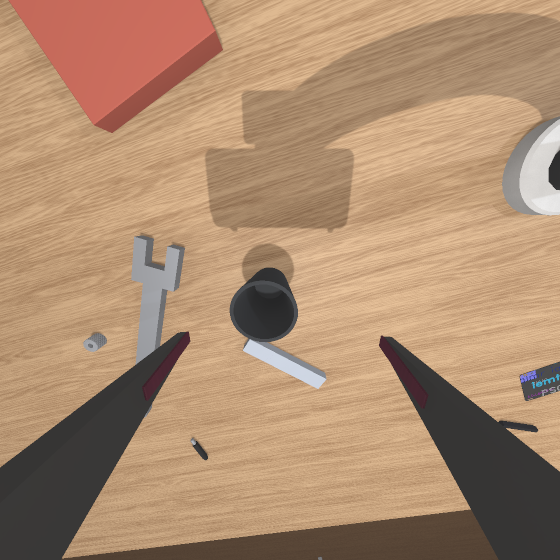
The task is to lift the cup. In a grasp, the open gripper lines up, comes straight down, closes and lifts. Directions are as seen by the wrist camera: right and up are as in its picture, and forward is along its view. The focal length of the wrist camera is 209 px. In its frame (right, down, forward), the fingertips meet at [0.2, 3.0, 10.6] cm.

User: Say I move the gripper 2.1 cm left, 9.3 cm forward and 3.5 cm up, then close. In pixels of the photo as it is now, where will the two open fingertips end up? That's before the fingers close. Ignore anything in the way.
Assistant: [210, 274] and [310, 275]

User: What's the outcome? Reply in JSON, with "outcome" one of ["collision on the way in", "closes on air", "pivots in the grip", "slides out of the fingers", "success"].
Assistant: {"outcome": "slides out of the fingers"}
